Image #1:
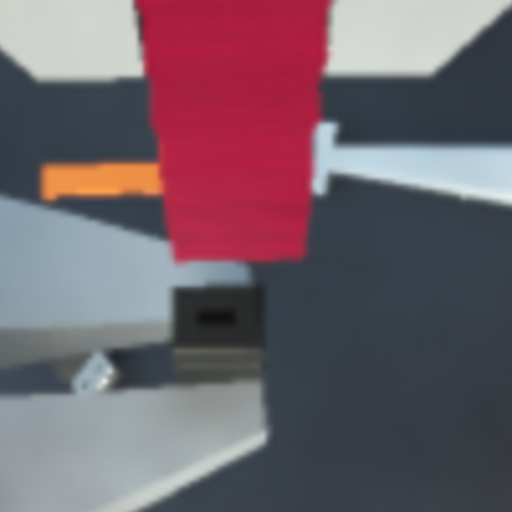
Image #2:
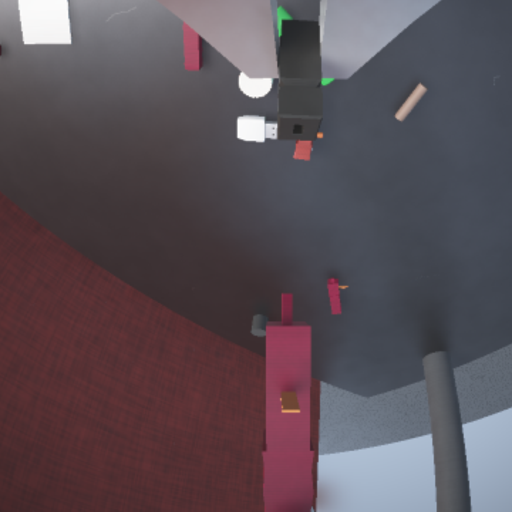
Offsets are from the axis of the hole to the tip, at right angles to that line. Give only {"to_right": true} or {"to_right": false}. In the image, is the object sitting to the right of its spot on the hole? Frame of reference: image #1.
{"to_right": true}
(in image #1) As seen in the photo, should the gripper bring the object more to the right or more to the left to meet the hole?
It should bring it more to the left.
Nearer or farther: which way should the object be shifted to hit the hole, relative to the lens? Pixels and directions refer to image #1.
Farther
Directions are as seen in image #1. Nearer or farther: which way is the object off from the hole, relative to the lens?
Nearer
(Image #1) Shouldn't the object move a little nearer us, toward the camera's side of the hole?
No
